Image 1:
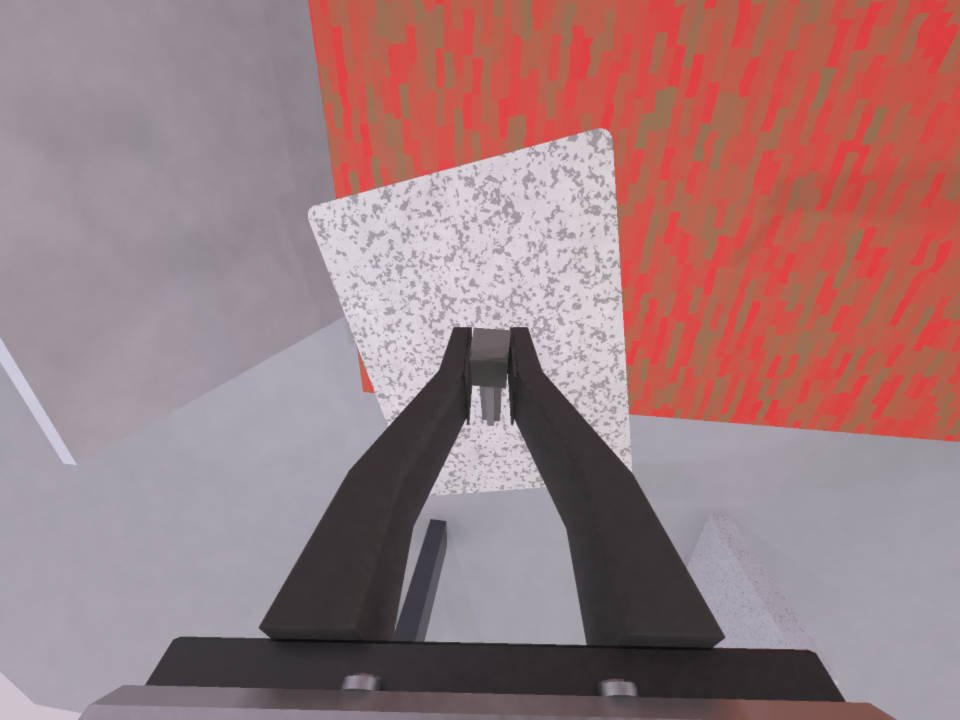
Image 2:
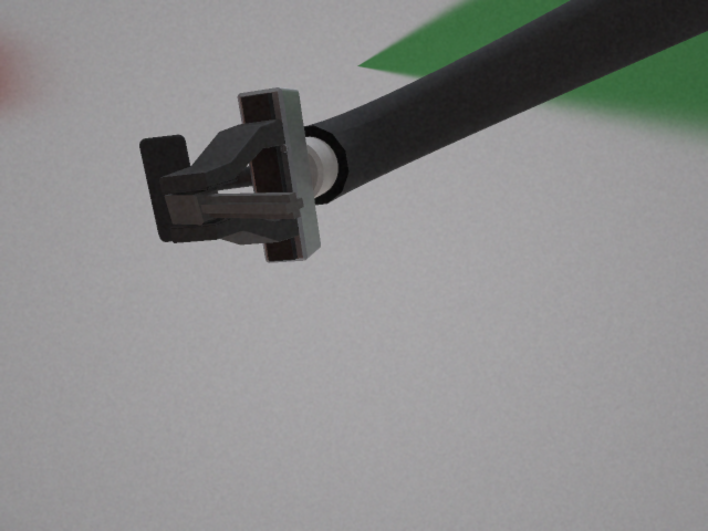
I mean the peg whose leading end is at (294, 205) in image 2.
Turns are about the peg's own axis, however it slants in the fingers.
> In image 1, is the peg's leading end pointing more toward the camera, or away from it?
away
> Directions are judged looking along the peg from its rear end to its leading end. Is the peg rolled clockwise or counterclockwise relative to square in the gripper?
clockwise
